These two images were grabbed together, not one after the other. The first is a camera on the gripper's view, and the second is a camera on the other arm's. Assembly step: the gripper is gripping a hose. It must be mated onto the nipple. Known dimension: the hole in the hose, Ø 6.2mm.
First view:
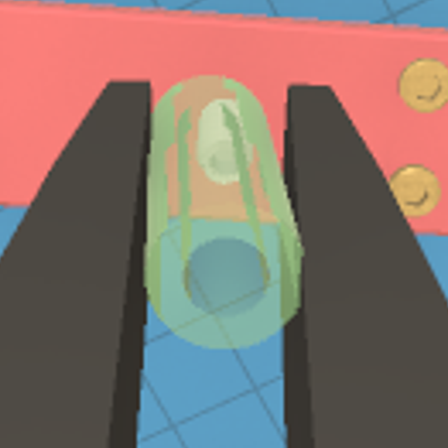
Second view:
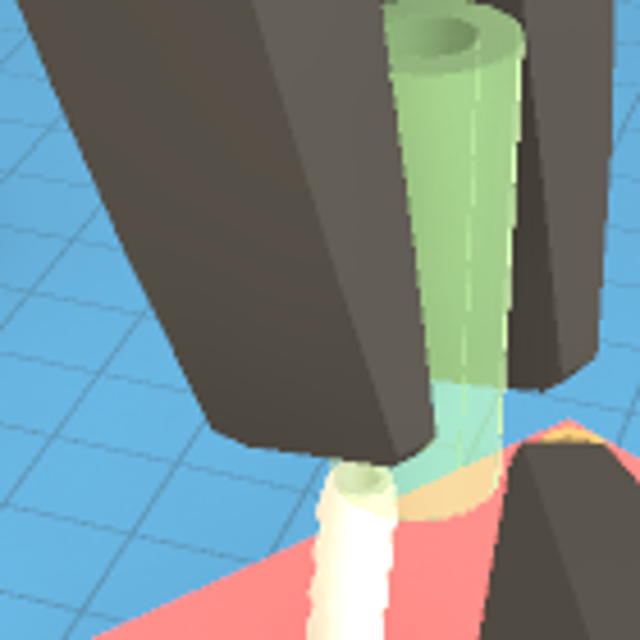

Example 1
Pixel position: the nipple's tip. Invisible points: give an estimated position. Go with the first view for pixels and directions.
(224, 162)
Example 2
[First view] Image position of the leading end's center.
(208, 131)
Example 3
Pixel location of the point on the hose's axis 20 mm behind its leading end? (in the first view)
(217, 209)
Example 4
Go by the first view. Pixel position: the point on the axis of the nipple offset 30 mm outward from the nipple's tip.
(224, 281)
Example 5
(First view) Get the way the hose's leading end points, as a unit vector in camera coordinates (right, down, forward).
[-0.04, -0.32, 0.95]
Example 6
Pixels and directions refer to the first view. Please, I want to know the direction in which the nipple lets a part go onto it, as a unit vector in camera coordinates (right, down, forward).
[0.02, -0.27, 0.96]
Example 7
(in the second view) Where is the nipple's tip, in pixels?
(360, 477)
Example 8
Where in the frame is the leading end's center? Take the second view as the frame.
(414, 476)
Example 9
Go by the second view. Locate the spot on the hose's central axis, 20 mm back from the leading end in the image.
(422, 220)
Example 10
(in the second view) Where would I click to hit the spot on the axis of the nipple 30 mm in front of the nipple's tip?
(400, 83)
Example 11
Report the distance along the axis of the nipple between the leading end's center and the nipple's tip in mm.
1.1 mm
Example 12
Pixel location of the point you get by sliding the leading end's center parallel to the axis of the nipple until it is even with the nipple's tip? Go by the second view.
(413, 489)
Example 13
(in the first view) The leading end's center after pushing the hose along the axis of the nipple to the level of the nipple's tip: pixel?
(208, 128)
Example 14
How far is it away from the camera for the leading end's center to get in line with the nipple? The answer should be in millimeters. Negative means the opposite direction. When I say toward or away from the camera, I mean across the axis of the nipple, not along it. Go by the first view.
3.4
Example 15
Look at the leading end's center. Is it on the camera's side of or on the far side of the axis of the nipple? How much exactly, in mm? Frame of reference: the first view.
3.4 mm to the camera's side
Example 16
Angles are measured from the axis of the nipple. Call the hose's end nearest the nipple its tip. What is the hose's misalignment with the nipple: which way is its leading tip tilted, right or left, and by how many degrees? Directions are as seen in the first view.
Left, 3.1 degrees
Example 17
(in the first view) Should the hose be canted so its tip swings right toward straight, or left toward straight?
Right
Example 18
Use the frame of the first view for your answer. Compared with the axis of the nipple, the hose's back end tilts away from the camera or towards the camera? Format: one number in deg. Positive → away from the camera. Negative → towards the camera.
2.5
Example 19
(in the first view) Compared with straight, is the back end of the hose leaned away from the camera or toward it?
Away from the camera
